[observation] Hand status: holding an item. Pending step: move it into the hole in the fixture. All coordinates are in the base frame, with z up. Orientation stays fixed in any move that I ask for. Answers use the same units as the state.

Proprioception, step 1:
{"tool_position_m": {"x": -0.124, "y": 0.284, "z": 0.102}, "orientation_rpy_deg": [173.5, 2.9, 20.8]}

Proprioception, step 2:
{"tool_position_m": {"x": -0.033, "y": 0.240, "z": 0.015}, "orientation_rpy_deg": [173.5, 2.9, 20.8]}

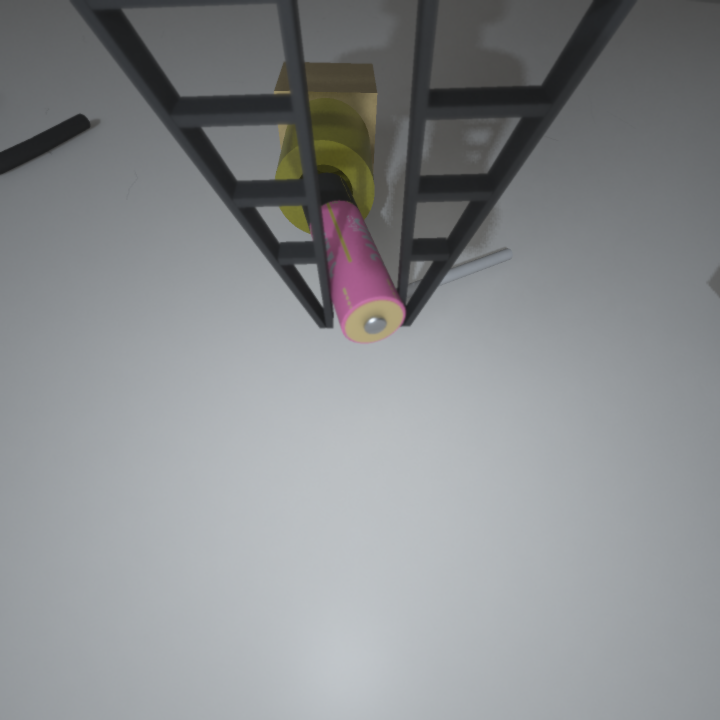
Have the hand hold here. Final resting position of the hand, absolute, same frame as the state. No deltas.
{"x": -0.033, "y": 0.240, "z": 0.015}

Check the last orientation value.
[173.5, 2.9, 20.8]

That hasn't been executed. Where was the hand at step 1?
{"x": -0.124, "y": 0.284, "z": 0.102}
